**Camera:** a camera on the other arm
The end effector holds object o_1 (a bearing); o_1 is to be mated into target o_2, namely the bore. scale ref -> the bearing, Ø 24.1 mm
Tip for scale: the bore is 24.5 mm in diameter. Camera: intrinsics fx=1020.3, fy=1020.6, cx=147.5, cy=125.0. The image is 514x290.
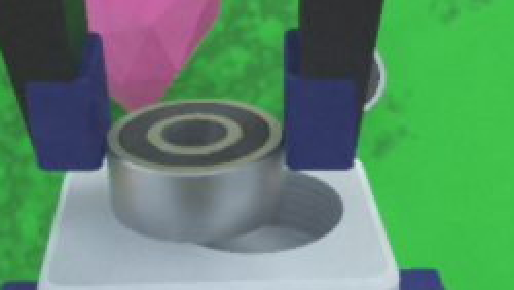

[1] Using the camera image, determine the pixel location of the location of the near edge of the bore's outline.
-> (256, 253)
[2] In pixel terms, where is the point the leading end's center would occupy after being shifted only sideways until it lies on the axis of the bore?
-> (252, 203)
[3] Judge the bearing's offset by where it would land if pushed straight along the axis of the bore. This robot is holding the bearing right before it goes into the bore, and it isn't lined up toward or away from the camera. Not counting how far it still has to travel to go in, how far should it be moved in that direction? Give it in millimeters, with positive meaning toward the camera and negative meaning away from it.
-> +2.0 mm
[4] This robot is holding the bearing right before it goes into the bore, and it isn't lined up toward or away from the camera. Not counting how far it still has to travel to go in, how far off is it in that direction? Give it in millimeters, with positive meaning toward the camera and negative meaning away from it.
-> -2.0 mm
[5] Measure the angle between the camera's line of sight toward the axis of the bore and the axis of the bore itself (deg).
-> 60.9°
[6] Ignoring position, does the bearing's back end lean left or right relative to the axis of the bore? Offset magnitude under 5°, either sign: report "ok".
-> ok
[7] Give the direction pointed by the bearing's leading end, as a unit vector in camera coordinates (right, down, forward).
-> [0.06, 0.91, 0.41]
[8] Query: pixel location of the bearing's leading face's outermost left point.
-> (111, 200)
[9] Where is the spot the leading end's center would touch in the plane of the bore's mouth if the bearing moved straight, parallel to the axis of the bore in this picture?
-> (197, 200)
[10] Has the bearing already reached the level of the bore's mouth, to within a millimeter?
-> Yes
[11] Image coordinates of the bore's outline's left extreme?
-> (163, 208)
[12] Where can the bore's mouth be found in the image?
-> (252, 206)
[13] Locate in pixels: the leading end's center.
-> (197, 197)
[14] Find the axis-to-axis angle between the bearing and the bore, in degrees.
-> 0.0°
